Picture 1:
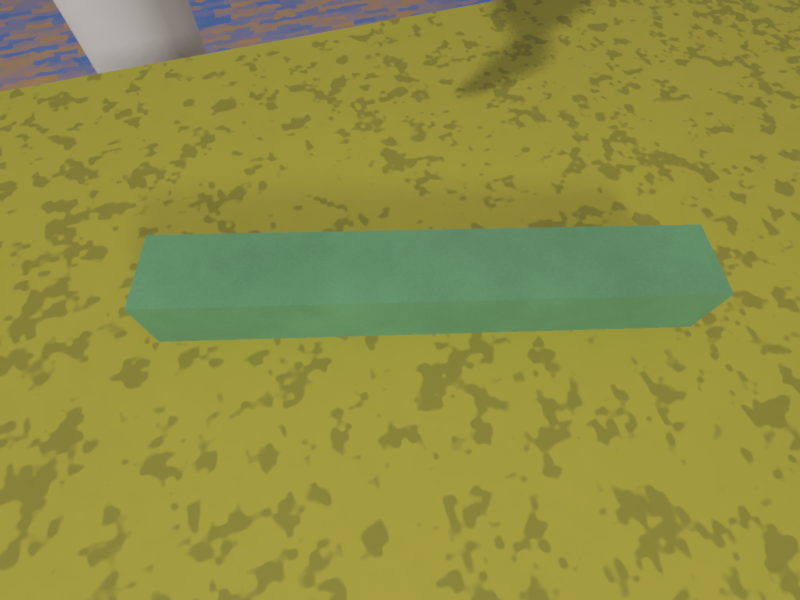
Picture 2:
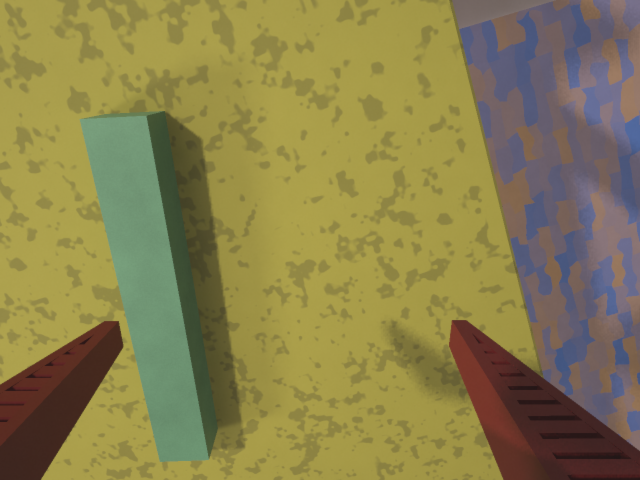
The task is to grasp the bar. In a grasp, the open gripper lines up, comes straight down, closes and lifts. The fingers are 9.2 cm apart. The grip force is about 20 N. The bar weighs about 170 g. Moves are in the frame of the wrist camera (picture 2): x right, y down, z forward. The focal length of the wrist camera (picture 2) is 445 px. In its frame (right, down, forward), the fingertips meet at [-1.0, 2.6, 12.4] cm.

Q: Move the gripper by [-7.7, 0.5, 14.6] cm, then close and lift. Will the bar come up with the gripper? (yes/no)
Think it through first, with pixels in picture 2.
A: Open fingertips: [101, 291] and [252, 291]
Their height above the table: 0.3 cm
Way in: clear.
The fingers overlap it by 2.4 cm from their tips.
Width at the pads: 3.2 cm
Once gripped, the pads press on it head-on.
Weight: about 170 g
Center of mass: [162, 303], 0.2 cm horizontally from the middle of where it's gripped
The pads can hold that.
Answer: yes
